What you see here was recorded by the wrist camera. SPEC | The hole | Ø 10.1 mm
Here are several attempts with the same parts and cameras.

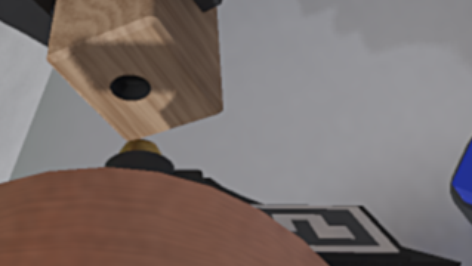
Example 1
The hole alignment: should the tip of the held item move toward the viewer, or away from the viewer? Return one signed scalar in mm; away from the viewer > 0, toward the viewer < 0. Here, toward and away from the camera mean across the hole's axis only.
2.2
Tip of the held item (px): (140, 149)
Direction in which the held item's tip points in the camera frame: [0.01, -0.76, 0.65]

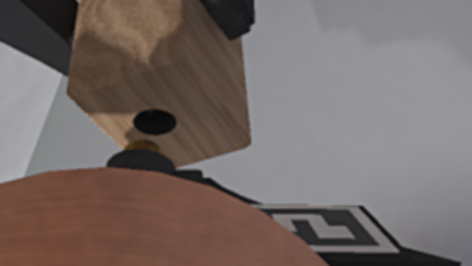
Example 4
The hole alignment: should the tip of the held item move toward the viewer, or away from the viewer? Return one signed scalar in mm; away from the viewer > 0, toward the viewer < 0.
-0.2
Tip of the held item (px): (143, 150)
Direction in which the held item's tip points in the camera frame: [0.05, -0.72, 0.69]

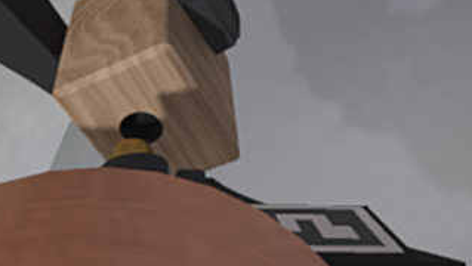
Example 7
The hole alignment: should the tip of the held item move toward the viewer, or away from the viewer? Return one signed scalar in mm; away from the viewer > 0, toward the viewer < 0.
0.1
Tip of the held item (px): (131, 147)
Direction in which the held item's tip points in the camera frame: [-0.14, -0.81, 0.57]

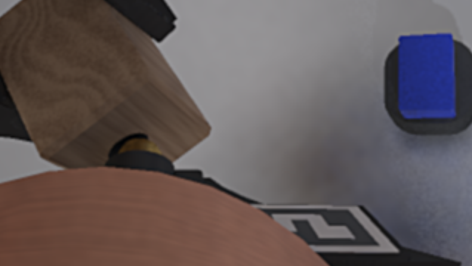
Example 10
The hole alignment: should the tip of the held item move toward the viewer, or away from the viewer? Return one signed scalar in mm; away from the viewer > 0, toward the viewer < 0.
2.6
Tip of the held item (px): (140, 149)
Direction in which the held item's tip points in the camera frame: [0.01, -0.76, 0.65]

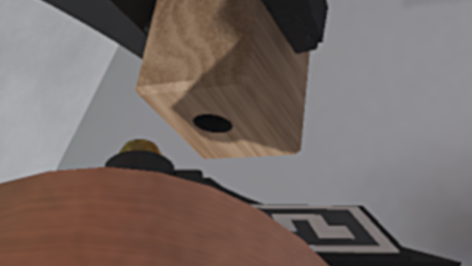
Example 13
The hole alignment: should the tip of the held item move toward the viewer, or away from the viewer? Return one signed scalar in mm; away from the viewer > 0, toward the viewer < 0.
11.8
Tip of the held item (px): (140, 149)
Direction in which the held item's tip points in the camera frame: [0.01, -0.76, 0.65]

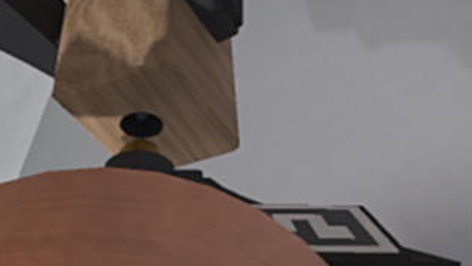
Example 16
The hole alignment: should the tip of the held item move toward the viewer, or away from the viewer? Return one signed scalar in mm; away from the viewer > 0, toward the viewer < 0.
0.0
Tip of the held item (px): (140, 149)
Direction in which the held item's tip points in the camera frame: [0.01, -0.76, 0.65]
